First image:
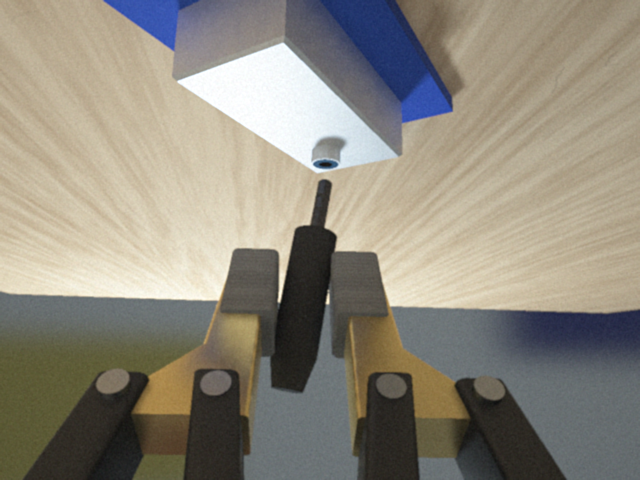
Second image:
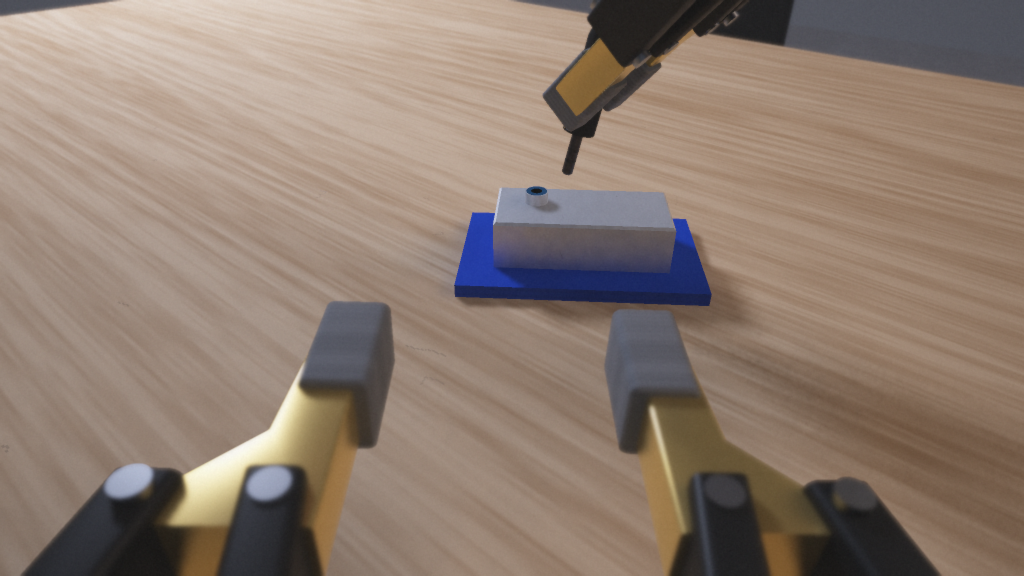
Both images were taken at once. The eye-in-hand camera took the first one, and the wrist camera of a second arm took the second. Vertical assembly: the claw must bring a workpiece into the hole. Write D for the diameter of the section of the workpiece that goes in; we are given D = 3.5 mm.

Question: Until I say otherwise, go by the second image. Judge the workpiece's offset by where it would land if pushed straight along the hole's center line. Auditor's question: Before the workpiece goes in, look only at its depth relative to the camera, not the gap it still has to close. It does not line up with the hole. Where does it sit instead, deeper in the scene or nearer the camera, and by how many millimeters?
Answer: Nearer the camera, 5.5 mm
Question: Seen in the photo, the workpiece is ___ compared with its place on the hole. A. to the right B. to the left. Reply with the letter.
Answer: A
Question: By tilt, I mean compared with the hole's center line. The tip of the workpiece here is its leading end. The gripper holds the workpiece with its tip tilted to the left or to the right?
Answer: The tip is tilted to the left.
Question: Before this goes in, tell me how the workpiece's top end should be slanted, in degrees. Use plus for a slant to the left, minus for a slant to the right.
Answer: +12°
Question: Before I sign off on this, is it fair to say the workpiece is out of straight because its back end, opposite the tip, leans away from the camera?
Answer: Yes
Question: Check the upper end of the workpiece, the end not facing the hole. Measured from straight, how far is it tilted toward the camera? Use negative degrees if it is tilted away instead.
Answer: -3°
